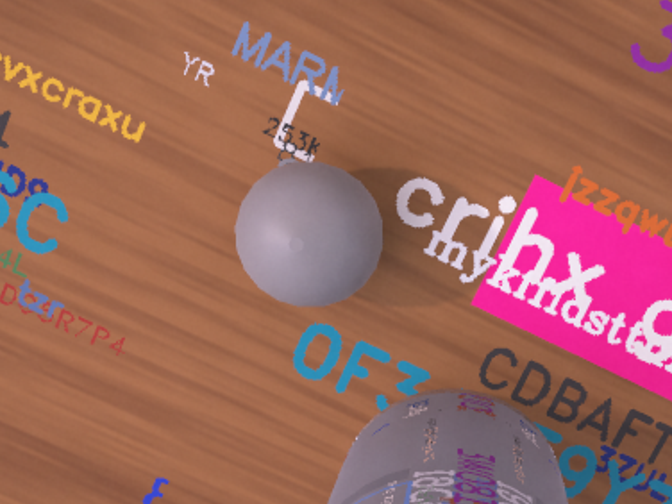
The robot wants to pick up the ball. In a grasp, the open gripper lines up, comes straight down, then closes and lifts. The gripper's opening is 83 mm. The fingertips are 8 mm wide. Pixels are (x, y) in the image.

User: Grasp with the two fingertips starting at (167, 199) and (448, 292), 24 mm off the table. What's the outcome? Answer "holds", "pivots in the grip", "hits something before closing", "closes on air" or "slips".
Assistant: holds
